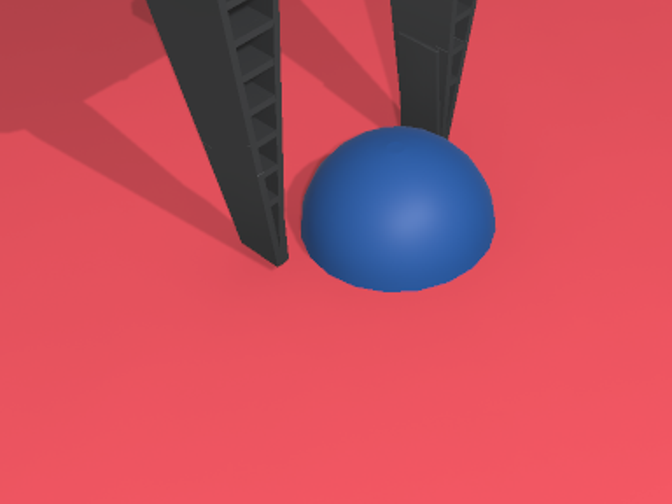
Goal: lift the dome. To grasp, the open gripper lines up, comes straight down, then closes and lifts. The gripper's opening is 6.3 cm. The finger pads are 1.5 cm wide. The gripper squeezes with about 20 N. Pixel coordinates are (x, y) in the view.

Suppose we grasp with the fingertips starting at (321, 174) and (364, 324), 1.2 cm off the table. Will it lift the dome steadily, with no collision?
No.
